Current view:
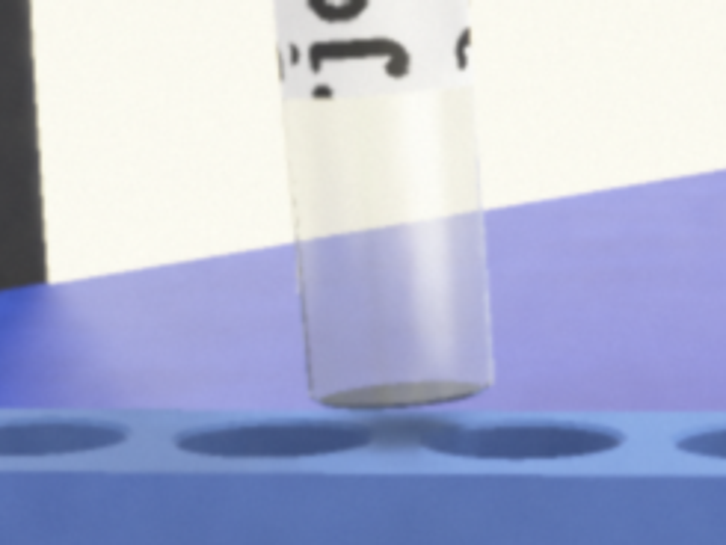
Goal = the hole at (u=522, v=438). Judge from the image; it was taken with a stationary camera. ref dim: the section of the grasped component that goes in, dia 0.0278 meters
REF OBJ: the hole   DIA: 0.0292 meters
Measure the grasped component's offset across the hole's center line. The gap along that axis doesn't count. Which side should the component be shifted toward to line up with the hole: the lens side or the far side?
the lens side
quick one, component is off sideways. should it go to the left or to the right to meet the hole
to the right
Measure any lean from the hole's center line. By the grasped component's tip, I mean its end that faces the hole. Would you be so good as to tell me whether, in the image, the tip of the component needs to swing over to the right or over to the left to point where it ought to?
It needs to swing 3° over to the left.
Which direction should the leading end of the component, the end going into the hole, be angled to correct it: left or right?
left
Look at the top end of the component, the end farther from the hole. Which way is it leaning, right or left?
Left
